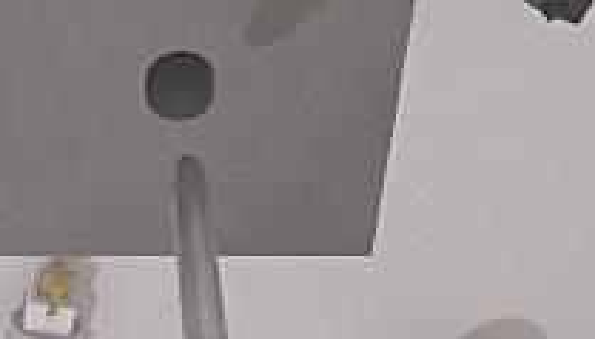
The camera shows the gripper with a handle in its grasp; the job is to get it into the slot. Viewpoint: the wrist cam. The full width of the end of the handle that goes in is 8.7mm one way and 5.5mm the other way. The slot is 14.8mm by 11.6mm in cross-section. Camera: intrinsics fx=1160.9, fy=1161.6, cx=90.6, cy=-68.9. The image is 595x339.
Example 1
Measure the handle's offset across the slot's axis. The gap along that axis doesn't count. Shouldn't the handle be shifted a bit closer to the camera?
Yes
